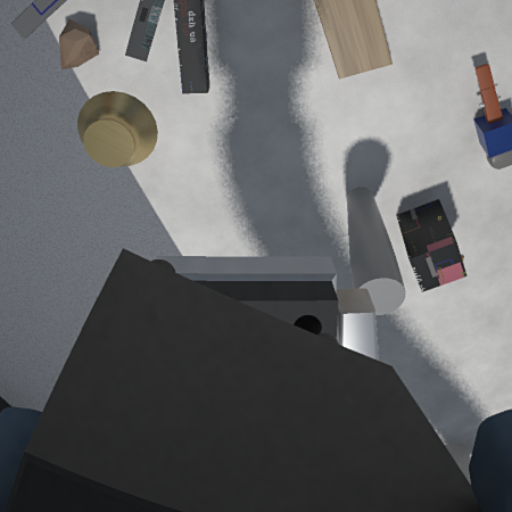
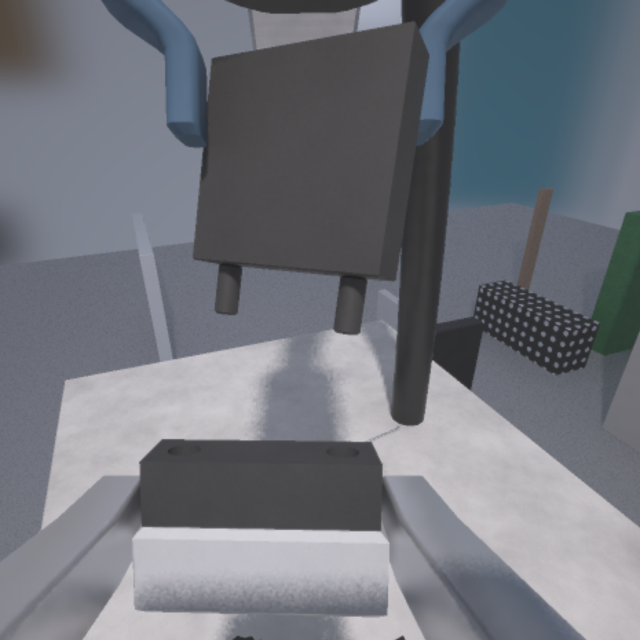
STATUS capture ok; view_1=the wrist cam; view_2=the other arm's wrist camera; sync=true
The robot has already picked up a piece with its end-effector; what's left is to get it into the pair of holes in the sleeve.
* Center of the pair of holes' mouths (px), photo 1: (237, 328)
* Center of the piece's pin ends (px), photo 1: (244, 312)
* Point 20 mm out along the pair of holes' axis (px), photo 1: (231, 367)
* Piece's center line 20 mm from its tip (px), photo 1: (253, 364)
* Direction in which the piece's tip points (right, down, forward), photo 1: [-0.12, -0.25, 0.96]
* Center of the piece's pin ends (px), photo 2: (281, 323)
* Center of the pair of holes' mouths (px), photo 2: (263, 451)
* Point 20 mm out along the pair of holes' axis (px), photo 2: (262, 360)
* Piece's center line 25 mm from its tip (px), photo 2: (293, 220)
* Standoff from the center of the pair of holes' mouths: 27 mm
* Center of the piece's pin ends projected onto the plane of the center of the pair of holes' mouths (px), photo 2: (281, 429)
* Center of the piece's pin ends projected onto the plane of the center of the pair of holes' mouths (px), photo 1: (249, 266)
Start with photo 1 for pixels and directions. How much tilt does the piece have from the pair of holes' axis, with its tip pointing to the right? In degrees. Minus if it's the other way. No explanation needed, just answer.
-7
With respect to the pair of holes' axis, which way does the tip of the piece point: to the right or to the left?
Left
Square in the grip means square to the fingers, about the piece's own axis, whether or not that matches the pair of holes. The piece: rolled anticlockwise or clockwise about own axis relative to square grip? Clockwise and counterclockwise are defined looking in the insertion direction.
Clockwise
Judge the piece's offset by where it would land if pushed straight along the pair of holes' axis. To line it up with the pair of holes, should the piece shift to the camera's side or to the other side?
the other side
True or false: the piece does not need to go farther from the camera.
False
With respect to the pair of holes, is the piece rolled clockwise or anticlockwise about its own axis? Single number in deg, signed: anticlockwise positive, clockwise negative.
-28
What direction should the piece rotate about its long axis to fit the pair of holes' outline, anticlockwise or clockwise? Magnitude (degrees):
28° anticlockwise
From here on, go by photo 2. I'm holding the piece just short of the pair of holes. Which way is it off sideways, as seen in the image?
Right.
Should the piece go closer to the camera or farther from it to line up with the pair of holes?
Closer
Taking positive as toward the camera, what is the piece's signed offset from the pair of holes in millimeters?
-16 mm
